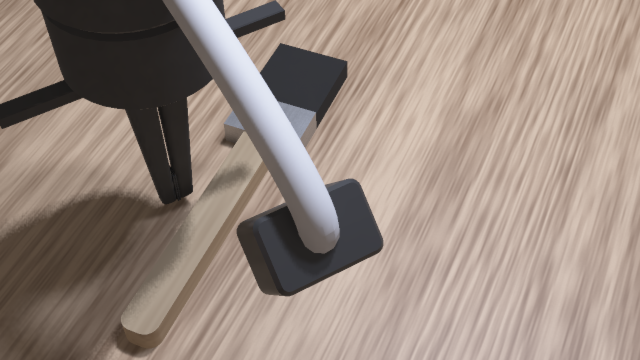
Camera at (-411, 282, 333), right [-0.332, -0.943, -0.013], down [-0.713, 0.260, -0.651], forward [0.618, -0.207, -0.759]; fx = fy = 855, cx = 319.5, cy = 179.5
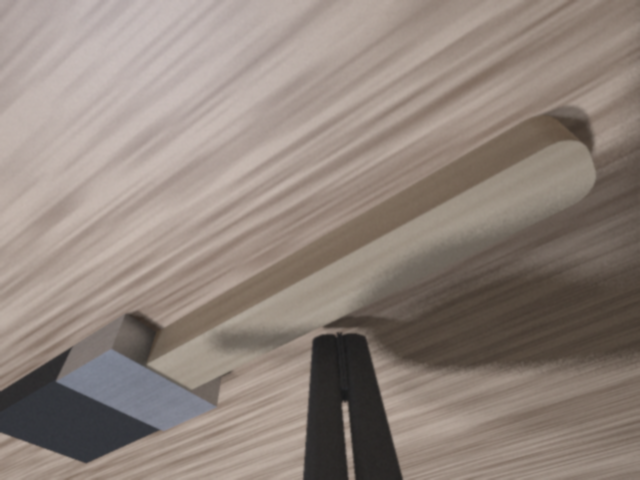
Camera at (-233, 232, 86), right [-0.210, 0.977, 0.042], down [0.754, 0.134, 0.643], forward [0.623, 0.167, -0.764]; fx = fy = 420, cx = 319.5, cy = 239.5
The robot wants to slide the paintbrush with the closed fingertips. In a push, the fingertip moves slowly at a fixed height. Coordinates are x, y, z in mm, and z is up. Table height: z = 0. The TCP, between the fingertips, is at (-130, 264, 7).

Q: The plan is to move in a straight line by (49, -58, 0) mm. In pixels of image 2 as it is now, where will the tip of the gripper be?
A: (150, 407)

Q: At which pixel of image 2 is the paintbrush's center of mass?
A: (191, 351)

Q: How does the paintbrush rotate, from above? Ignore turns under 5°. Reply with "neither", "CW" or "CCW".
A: CW

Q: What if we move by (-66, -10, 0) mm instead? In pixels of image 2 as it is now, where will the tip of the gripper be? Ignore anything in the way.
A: (369, 140)

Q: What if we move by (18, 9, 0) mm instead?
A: (352, 374)

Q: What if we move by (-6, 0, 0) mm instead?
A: (343, 327)
